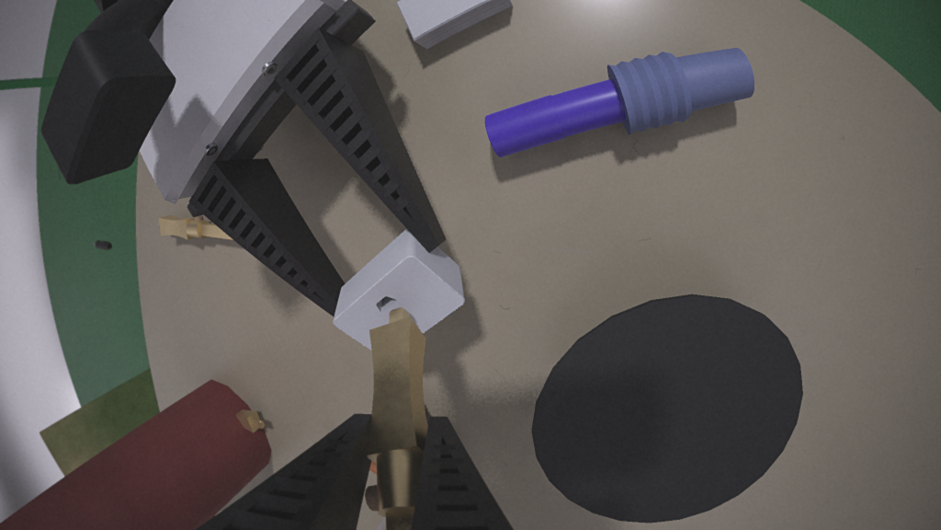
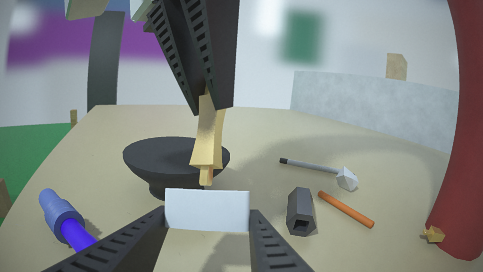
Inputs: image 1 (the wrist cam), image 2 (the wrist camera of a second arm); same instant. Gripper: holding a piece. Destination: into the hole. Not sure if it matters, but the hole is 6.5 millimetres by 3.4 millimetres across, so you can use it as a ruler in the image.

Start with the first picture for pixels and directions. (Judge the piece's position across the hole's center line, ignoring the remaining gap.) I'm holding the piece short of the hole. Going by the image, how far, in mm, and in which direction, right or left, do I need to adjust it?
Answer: 3.7 mm, left
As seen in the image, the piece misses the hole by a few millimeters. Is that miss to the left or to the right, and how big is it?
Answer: To the right, 3.7 mm
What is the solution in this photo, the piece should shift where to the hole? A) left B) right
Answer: A
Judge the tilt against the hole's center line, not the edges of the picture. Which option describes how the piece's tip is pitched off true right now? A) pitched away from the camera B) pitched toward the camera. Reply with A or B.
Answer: B
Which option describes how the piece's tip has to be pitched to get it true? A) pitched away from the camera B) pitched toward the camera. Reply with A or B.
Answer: A
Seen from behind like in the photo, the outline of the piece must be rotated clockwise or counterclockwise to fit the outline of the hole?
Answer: counterclockwise
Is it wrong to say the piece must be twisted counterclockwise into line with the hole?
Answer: No
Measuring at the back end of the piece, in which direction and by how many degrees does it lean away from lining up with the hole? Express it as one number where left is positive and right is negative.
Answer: -3°
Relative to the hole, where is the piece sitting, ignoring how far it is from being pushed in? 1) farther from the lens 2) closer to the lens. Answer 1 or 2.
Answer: 1
